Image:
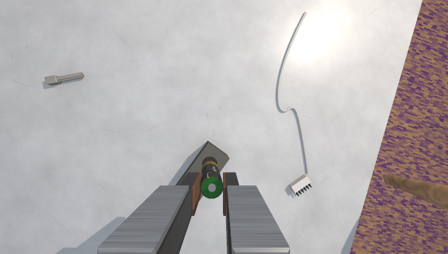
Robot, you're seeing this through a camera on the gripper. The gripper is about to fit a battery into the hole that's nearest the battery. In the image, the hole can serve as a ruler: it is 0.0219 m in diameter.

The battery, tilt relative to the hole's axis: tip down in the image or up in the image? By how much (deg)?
0°

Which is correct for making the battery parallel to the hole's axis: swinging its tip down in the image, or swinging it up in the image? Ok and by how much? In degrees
0°

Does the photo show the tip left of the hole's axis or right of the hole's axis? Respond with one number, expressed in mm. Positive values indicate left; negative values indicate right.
0

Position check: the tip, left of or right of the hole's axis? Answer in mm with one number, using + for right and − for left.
0

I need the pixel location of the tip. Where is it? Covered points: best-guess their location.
[210, 169]

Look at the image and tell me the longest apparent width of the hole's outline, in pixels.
16

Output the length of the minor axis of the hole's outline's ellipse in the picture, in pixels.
15

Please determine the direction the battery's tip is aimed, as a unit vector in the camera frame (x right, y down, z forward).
[-0.09, -0.01, 1.00]

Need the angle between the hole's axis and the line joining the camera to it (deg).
12

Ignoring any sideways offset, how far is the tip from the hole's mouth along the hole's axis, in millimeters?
Unclear when looking along the axis: about 10 to 39 mm. A side view would settle it.

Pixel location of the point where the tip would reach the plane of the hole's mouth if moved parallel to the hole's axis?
[209, 164]
